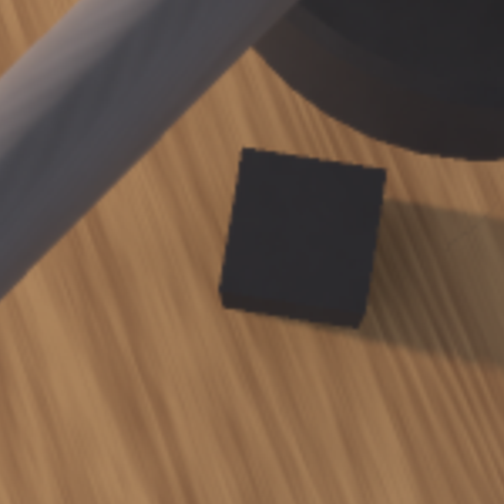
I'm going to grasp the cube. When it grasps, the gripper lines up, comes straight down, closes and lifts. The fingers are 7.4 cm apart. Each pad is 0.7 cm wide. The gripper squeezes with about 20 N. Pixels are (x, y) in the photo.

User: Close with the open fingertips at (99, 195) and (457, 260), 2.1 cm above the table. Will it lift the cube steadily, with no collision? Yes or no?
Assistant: Yes
